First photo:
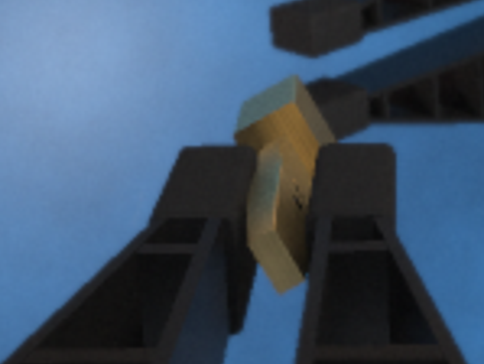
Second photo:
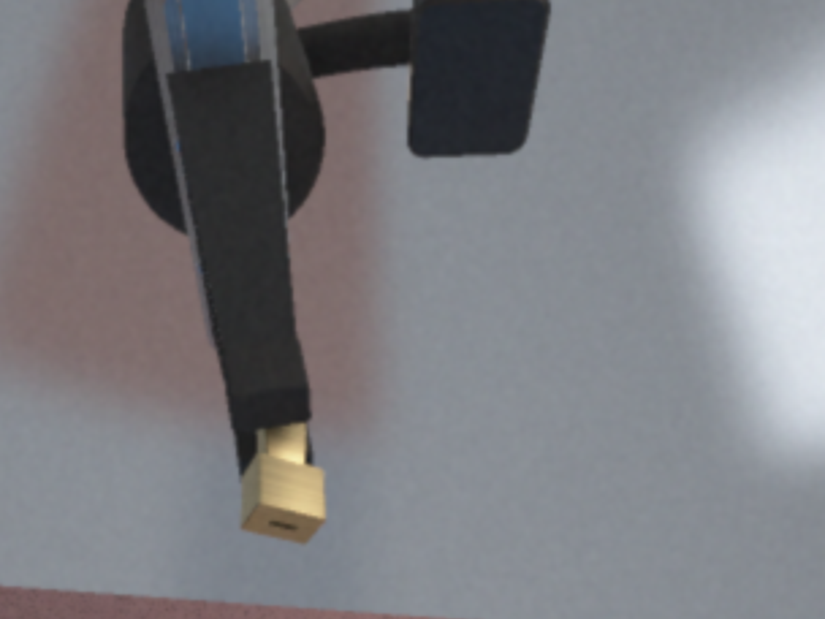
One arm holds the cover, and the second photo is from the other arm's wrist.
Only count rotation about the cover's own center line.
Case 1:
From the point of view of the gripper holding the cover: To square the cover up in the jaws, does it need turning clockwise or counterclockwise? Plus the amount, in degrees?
27 degrees clockwise
